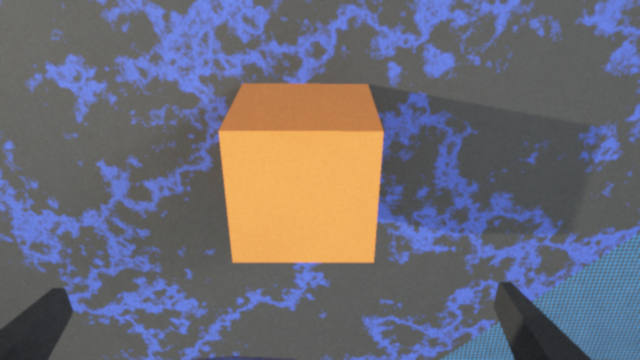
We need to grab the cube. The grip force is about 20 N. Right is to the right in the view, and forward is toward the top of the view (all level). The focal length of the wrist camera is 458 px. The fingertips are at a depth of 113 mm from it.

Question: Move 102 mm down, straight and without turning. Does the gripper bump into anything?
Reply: No

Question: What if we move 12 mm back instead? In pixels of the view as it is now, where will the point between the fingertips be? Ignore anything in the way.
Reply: [284, 332]

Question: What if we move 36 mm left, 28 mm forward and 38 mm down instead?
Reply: [162, 132]

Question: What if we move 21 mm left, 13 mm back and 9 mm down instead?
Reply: [211, 309]
